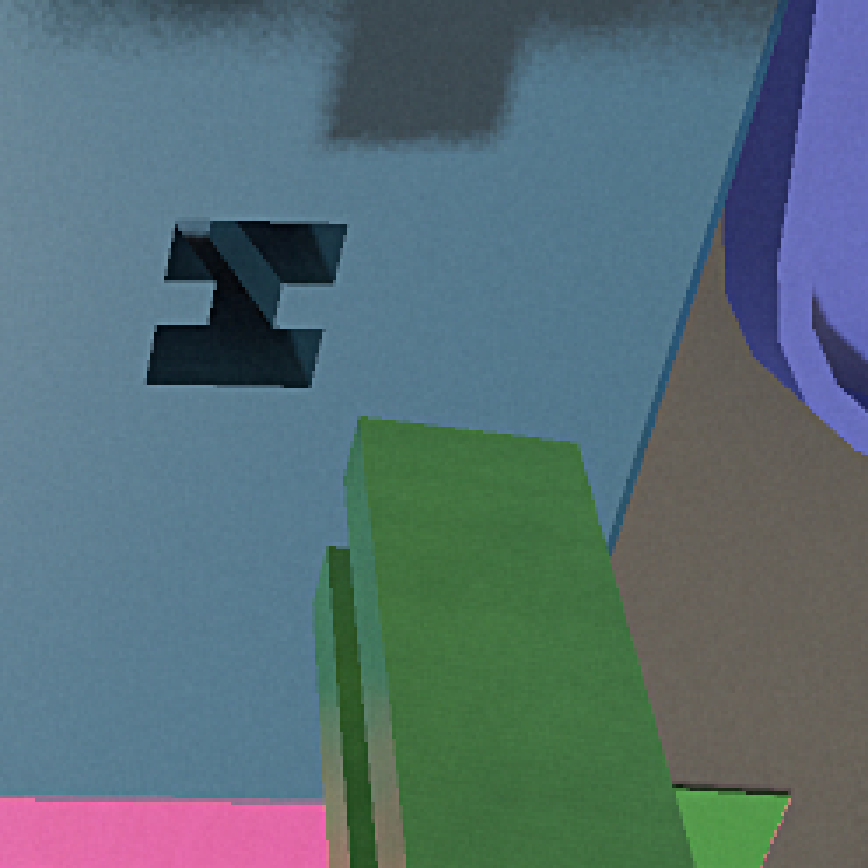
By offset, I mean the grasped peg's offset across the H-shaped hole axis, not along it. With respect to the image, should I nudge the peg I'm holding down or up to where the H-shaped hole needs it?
down
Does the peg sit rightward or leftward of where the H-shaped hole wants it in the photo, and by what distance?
Leftward, 2 mm
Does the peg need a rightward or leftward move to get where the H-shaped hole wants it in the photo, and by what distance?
Rightward, 2 mm
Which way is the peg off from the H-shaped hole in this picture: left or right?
left
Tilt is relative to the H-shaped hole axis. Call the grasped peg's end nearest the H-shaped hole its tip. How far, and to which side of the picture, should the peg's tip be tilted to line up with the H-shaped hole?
14° to the left
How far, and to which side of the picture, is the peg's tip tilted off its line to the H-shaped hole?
14° to the right
